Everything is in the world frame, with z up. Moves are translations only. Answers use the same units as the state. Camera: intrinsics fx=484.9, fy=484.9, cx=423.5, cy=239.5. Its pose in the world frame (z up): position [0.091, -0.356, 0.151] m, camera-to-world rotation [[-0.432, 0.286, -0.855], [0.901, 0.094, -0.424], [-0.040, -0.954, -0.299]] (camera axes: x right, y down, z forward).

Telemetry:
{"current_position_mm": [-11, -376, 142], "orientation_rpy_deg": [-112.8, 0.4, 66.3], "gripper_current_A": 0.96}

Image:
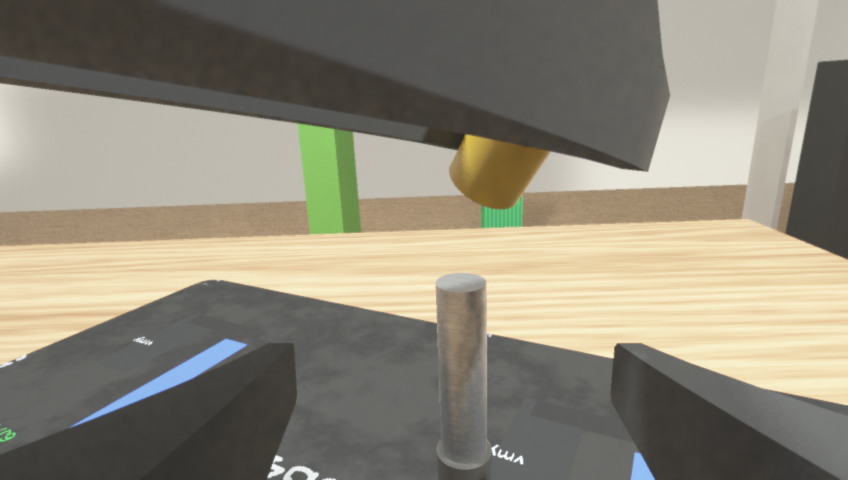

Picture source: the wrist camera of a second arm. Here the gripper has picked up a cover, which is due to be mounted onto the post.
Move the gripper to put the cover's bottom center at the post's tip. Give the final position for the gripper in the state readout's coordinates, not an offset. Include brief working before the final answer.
Now at [-11, -376, 142]
Move by [0, -6, -25]
x: -11 + 0 = -11
y: -376 - 6 = -382
z: 142 - 25 = 117
Answer: [-11, -382, 117]
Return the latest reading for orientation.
[-112.8, 0.4, 66.3]
